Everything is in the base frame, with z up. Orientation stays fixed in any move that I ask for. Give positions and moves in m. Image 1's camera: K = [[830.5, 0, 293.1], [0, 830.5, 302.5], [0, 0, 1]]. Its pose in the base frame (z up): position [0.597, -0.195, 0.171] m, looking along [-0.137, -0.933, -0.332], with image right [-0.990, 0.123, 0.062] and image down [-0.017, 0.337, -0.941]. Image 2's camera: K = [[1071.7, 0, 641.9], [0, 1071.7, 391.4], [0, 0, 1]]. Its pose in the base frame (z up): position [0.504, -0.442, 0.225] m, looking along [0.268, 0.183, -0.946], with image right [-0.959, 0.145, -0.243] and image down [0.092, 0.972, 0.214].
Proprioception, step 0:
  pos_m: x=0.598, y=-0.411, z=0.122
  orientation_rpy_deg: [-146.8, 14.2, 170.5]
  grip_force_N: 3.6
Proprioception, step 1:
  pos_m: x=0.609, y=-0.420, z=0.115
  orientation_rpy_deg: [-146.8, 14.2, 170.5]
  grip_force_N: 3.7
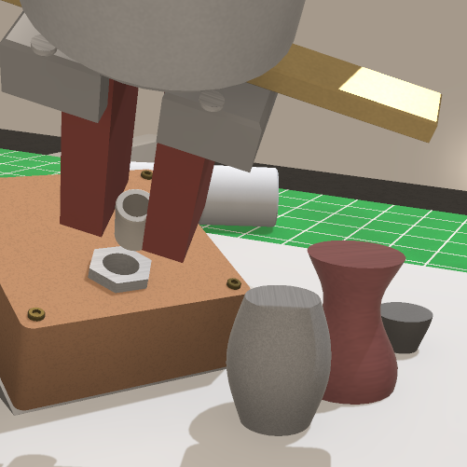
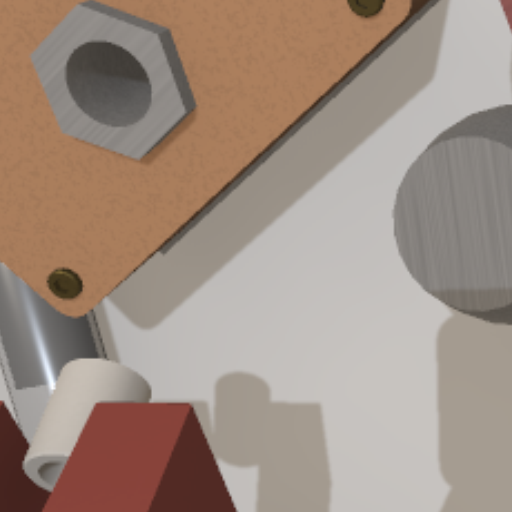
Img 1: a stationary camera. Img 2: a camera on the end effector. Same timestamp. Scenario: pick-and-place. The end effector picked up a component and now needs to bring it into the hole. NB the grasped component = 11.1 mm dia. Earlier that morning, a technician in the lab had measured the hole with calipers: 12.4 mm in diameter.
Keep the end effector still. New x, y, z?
x=0.609, y=-0.420, z=0.115
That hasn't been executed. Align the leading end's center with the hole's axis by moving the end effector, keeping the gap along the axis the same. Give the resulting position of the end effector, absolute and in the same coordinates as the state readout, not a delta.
x=0.610, y=-0.450, z=0.125
